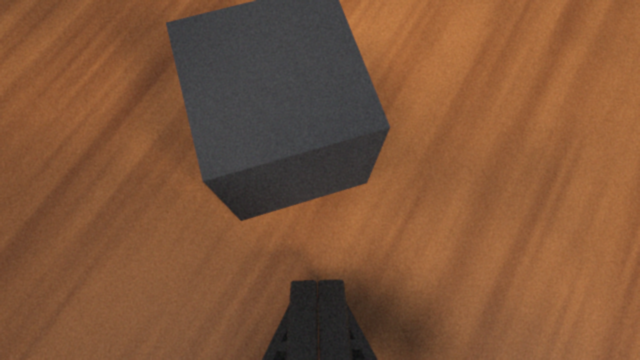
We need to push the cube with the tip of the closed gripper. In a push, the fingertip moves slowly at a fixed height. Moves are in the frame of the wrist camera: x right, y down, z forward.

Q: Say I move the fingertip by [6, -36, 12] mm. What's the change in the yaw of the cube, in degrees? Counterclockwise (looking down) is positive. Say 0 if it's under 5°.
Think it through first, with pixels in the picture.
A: The push goes from [317, 300] to [339, 146].
In the picture, it goes mostly up.
The center of mass is at [281, 114]. Projected to the push's height, it's at [285, 134].
The push's line passes right of the center of mass.
Pushing up, right of the center of mass, turns it counterclockwise.
Answer: 26
